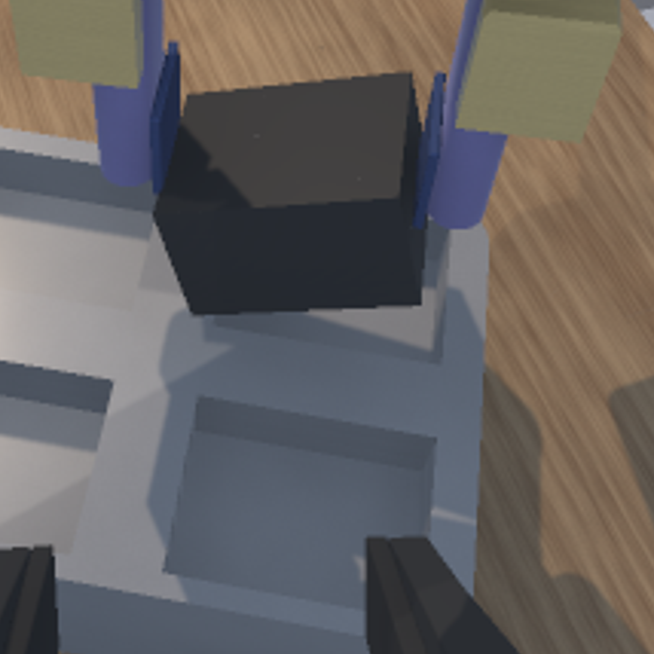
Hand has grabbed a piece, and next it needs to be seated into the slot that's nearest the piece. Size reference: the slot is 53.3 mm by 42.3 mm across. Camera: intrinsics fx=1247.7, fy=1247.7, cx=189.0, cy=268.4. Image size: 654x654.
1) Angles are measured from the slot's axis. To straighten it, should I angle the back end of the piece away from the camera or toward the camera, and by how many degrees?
Toward the camera, 5 degrees

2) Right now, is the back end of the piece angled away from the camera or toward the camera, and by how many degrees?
Away from the camera, 5 degrees

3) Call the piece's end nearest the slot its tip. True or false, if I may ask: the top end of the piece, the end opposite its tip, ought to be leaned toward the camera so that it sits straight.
True

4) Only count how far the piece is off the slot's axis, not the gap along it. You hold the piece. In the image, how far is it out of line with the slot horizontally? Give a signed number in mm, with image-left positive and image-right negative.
+6.4 mm

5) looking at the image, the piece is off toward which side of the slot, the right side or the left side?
the left side

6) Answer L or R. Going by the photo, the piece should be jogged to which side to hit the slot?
R

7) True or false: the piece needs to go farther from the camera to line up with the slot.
True

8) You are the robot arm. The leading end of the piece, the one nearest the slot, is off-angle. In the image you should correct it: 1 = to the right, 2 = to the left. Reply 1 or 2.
2
